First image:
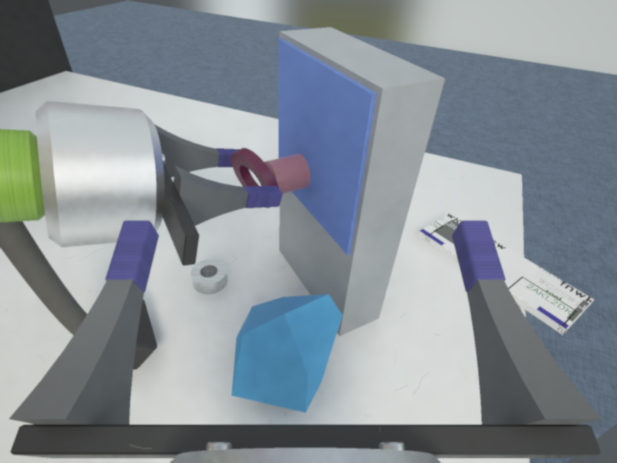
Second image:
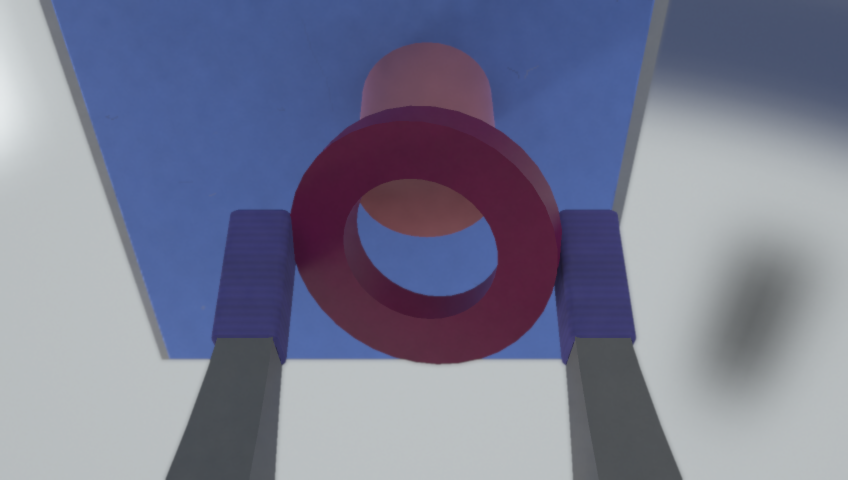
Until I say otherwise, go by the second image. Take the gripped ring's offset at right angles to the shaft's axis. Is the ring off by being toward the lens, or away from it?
Away from the lens, 3.7 mm.
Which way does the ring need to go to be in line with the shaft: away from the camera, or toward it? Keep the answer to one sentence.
It needs to go toward the camera.
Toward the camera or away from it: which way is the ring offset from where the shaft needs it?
Away
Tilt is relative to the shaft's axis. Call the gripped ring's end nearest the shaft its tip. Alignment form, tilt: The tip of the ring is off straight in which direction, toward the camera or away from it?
The tip is off straight by 15° away from the camera.
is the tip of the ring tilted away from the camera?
yes
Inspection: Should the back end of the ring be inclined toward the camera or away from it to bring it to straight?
The back end should be inclined 15° away from the camera.
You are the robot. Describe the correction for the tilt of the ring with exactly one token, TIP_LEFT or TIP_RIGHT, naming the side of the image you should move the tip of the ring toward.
TIP_LEFT
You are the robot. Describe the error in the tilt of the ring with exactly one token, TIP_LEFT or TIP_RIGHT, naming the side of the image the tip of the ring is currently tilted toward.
TIP_RIGHT
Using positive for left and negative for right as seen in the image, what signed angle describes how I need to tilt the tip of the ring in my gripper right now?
14°
